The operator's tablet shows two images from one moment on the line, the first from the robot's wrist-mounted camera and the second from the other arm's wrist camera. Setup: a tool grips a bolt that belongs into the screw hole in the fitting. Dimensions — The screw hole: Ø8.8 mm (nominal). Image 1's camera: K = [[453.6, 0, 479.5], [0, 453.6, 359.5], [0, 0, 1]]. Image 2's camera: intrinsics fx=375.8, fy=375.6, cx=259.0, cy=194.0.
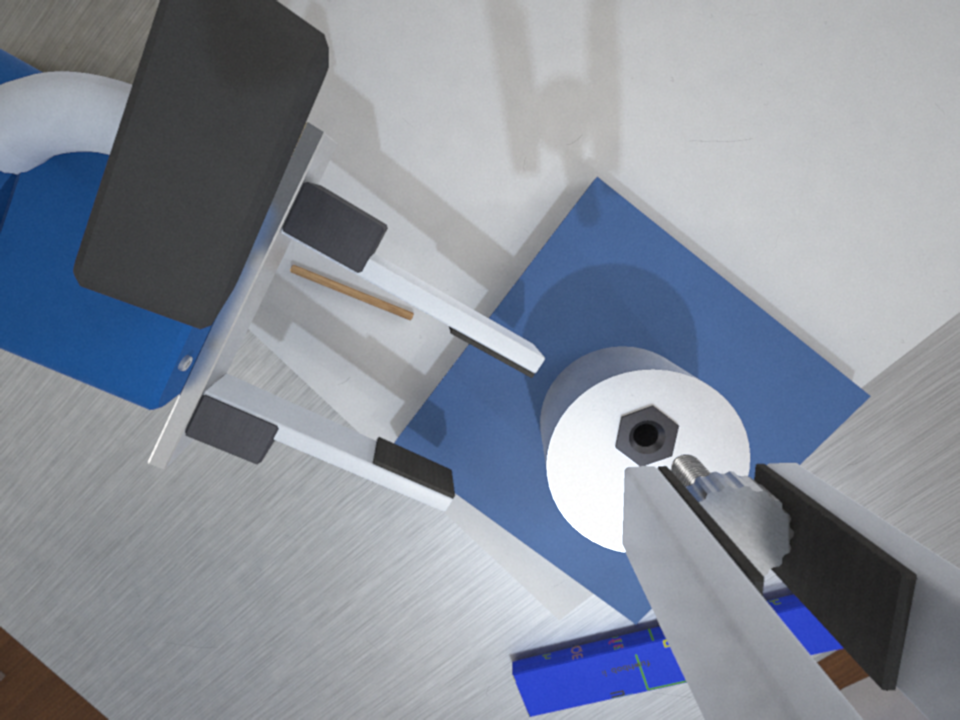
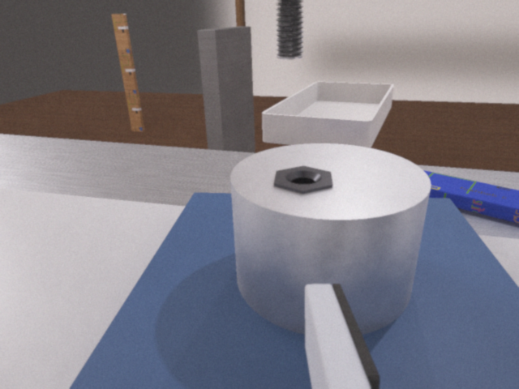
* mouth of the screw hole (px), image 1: (647, 437)
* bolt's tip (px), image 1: (685, 467)
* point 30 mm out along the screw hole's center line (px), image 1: (677, 476)
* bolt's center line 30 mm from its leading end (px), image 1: (732, 527)
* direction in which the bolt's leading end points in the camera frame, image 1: [0.14, -0.15, 0.98]
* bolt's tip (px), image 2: (289, 57)
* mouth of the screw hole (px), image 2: (303, 177)
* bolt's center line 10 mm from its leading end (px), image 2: (289, 19)
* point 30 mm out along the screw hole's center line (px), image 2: (305, 88)
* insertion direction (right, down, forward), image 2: [0.03, 0.90, 0.43]
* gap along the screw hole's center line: 40.1 mm
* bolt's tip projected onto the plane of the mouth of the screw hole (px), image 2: (289, 183)
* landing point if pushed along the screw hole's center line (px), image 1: (642, 416)

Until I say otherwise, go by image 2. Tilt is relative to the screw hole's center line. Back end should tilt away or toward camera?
away

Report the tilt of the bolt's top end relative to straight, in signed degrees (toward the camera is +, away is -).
+5°

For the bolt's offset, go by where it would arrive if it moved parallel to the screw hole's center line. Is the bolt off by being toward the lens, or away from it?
Toward the lens, 5.9 mm.

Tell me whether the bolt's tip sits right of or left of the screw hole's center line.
left

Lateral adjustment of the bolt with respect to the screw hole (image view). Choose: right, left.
Right
